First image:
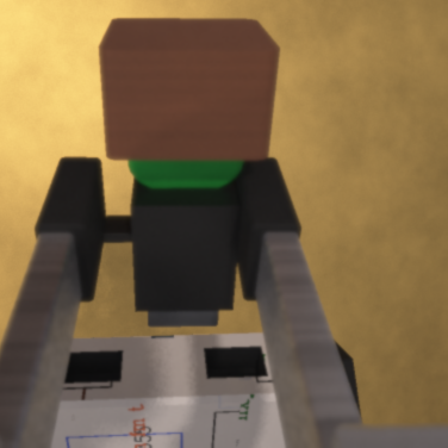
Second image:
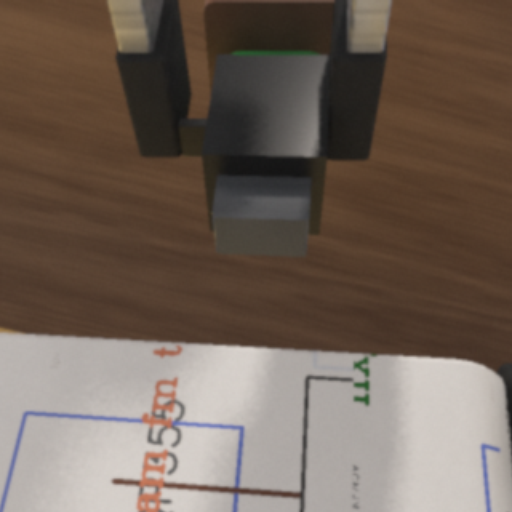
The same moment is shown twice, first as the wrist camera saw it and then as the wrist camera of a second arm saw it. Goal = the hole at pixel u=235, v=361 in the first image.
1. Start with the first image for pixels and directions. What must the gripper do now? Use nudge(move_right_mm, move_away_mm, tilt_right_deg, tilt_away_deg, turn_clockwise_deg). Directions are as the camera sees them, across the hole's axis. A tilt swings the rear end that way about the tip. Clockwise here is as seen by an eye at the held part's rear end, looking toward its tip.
nudge(13.8, 6.9, 0, -2, -1)
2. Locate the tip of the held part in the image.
(182, 312)
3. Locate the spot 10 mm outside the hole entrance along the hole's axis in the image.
(237, 336)
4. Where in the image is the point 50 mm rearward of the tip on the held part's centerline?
(185, 111)
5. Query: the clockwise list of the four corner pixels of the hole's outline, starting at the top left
(203, 347), (261, 346), (268, 376), (206, 378)
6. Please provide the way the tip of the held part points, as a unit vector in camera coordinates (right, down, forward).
[-0.01, 0.88, 0.47]
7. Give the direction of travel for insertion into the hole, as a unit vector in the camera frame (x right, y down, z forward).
[-0.02, 0.86, 0.50]
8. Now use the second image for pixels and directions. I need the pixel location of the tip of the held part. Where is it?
(260, 237)
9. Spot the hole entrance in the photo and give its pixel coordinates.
(344, 384)
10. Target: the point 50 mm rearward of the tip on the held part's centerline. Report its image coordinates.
(277, 50)
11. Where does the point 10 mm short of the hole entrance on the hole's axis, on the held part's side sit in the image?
(344, 329)
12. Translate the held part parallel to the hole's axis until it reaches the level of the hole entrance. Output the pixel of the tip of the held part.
(249, 364)
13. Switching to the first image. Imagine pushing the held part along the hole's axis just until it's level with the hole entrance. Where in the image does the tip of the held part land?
(181, 379)
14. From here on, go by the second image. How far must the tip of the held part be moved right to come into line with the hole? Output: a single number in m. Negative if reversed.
0.0145
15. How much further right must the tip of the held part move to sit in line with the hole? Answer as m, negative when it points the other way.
0.0145
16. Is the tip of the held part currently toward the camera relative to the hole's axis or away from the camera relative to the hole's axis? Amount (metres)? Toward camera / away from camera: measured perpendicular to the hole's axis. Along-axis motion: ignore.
toward, 0.0052 m
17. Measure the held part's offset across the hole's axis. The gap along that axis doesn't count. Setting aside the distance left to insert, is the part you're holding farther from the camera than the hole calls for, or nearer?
Nearer
